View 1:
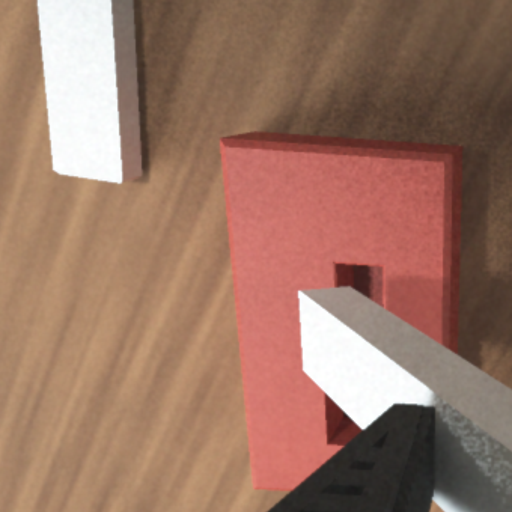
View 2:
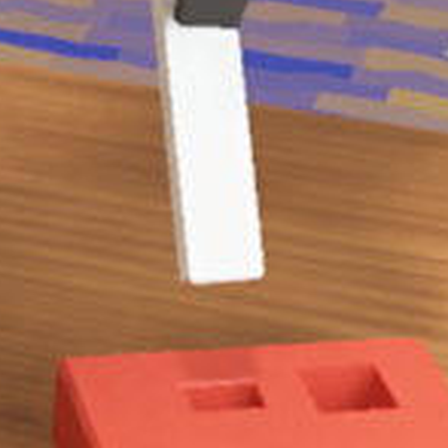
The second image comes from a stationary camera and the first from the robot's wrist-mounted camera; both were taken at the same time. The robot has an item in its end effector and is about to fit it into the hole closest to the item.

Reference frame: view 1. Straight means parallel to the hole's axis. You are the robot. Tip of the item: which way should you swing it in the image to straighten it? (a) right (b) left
a

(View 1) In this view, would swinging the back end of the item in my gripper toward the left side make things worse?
No

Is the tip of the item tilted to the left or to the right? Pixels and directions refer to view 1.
The tip is tilted to the left.

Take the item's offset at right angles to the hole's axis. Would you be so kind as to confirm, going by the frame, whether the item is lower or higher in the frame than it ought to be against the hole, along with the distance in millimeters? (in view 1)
Higher, 3.5 mm

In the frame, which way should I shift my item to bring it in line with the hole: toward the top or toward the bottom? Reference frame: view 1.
bottom

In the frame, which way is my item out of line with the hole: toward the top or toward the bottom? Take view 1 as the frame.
top
